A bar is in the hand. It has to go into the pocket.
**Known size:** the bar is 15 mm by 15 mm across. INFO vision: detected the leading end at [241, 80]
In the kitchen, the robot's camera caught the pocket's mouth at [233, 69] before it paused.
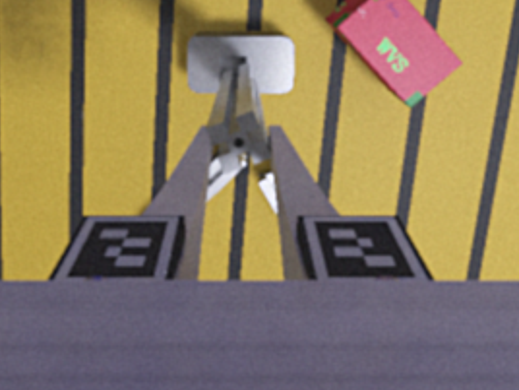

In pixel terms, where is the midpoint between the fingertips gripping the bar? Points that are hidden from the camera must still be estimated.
[241, 132]
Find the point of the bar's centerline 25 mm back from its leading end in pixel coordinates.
[240, 88]
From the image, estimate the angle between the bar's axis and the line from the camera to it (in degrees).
9
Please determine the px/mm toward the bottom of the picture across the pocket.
1.7
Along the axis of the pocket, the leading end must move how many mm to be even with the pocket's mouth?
Can't tell exactly from nearly end-on: probably 0 to 23 mm. A look from the side would help.
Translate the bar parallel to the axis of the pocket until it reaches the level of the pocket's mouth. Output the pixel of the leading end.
[241, 76]
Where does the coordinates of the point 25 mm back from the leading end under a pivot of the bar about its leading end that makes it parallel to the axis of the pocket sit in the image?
[240, 92]
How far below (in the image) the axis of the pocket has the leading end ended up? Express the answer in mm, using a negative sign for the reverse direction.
4.1
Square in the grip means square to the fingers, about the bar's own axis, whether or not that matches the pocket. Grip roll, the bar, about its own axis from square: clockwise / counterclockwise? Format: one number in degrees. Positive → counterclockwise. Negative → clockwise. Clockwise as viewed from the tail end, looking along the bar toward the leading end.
21
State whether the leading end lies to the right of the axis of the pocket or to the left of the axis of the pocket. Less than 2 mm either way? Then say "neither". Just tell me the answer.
right
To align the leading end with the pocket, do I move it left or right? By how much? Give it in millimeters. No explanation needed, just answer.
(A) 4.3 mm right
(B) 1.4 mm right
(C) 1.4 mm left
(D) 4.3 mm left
D
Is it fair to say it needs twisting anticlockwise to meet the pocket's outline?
No
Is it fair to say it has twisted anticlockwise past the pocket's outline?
Yes
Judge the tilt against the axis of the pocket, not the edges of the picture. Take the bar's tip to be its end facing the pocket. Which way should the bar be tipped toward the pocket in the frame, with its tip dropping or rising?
rising
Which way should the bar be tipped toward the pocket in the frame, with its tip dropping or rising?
rising
